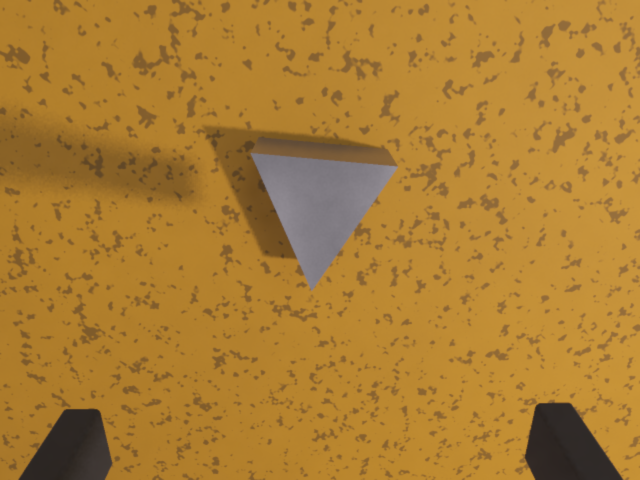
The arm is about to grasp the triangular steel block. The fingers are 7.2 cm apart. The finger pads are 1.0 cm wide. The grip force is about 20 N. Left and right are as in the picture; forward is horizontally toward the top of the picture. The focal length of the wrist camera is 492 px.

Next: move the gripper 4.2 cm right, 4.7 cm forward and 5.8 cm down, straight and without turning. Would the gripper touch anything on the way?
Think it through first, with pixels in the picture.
Path of the gripper's tip: (318, 433) to (487, 104)
Height above the table: 10.2 cm to 4.4 cm
Nothing is in the way.
Answer: No
